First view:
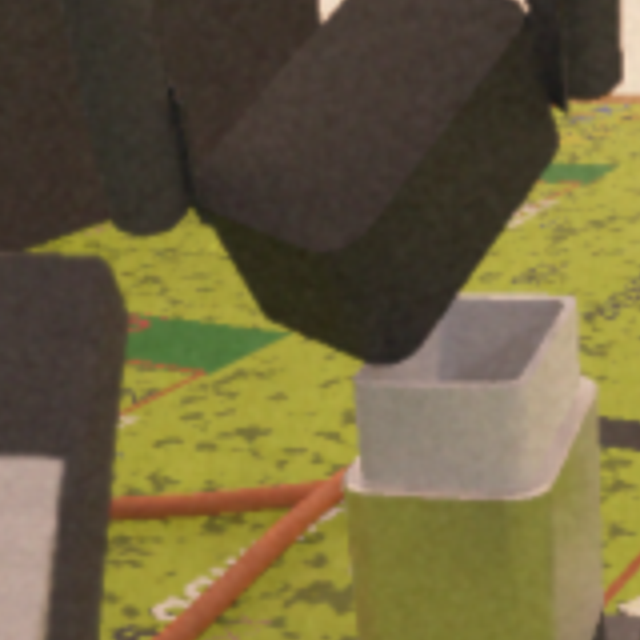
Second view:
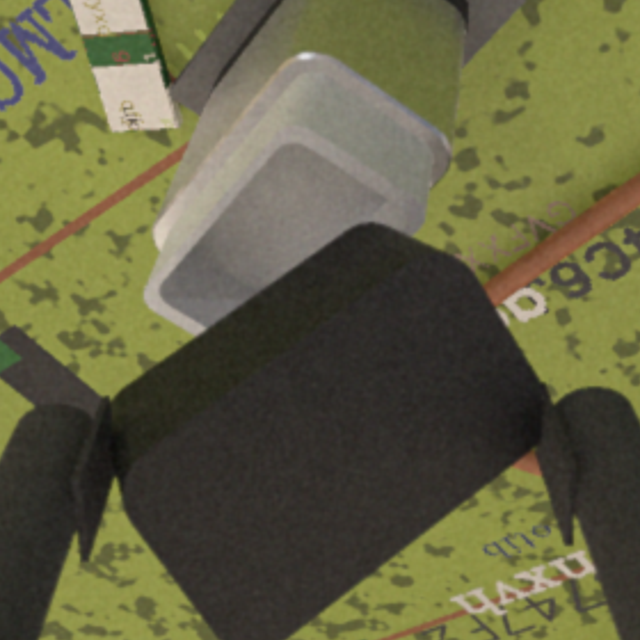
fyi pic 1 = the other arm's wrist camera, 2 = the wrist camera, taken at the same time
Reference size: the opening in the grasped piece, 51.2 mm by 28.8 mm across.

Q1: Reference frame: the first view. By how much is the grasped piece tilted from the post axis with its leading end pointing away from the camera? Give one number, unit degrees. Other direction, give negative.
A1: 36
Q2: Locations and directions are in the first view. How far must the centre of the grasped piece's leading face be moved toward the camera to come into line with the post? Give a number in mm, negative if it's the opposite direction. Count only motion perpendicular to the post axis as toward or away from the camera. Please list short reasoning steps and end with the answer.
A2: The first view: leading end at (411, 219), post at (472, 336)
The second view: leading end at (294, 389), post at (277, 258)
Let g be the gap along the axis, d the offset away from the first view's camera, and s the offset to the right in the first view
s ≈ -9.1 mm
In the first view it looks 20.6 mm out along the axis: 0.95 g + 0.31 d + 0.01 s = 20.6
In the second view it looks 19.3 mm out along the axis: 0.66 g + 0.75 d - 0.07 s = 19.3
Solving: g = 19.2 mm, d = 8.0 mm
Answer: 8.0
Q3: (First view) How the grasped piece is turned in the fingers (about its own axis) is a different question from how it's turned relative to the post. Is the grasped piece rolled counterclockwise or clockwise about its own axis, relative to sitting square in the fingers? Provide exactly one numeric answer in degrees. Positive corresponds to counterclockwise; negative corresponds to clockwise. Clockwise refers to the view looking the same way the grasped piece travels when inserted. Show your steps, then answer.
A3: Across its leading end, its midline runs from (318, 343) to (495, 105)
Square in the fingers, that would run from (266, 297) to (552, 142)
So it's rolled about 31° counterclockwise
Answer: 31
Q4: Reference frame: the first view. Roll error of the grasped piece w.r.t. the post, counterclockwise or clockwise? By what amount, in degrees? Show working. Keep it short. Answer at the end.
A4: Across its leading end, its midline runs from (318, 343) to (495, 105)
Matched to the post, that would run from (382, 356) to (436, 99)
So it's rolled about 24° clockwise
Answer: clockwise, 24°
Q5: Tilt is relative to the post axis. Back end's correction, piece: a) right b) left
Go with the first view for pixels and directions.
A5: a
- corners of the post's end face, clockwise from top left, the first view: (431, 293), (580, 295), (523, 390), (345, 385)
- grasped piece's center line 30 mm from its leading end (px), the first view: (360, 98)
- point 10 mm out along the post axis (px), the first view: (469, 279)
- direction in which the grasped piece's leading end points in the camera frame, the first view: [0.23, 0.62, 0.75]
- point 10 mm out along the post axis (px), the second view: (266, 298)
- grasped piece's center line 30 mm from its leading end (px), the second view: (346, 451)
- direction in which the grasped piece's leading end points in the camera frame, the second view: [-0.27, -0.11, 0.96]
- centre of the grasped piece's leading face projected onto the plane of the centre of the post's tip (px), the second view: (313, 308)
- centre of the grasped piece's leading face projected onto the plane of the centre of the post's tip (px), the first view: (418, 326)
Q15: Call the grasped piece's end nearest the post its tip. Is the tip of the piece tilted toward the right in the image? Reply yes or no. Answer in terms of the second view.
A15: no
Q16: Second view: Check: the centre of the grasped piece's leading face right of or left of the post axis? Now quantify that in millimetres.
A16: right, 8.0 mm
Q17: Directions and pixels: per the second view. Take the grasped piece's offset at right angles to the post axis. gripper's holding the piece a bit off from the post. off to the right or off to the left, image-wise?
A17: to the right
